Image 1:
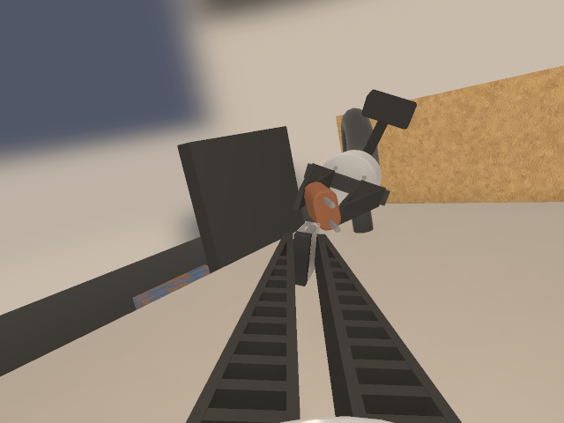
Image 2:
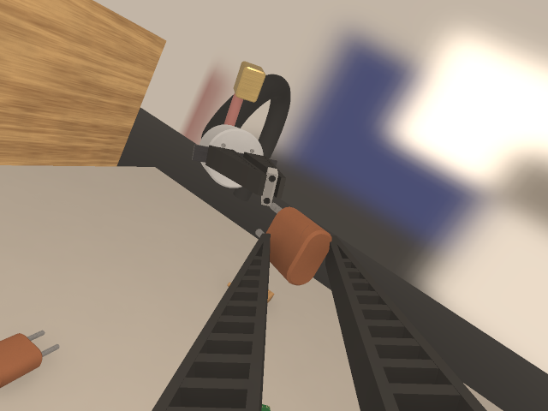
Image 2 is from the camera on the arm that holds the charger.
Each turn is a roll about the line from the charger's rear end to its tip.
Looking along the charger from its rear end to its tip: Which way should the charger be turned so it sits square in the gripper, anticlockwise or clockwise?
Anticlockwise

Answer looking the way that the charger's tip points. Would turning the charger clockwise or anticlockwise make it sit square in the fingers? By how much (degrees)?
32° anticlockwise

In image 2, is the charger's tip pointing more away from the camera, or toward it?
Away

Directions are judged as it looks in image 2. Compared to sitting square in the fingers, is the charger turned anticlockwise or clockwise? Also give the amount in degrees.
32° clockwise

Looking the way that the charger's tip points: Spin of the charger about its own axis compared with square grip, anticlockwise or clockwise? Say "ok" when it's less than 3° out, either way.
Clockwise
